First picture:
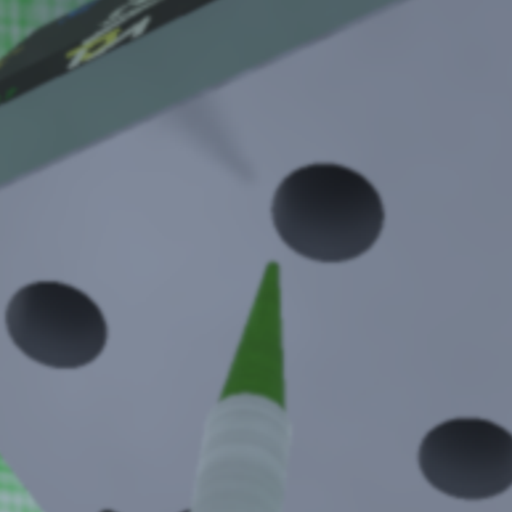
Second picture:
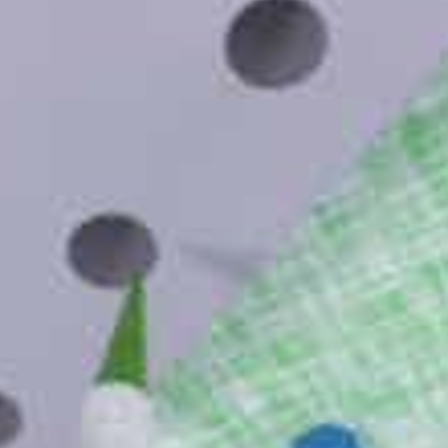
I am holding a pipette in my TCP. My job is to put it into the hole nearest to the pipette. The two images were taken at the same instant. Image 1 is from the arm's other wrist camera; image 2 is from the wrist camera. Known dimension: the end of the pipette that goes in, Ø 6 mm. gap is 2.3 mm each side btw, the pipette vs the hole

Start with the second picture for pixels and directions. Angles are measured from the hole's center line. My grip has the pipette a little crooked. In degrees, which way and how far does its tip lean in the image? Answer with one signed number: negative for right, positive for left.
-5°
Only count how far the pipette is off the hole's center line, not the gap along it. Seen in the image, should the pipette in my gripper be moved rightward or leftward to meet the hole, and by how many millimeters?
Leftward, 3 mm
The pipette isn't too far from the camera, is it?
No, it isn't.
